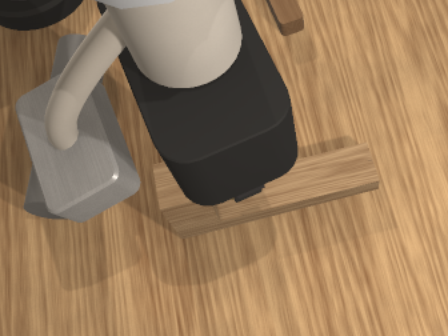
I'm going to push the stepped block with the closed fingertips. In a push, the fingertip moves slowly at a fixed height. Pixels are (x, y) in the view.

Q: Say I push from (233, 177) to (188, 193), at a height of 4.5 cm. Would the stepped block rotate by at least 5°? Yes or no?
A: No
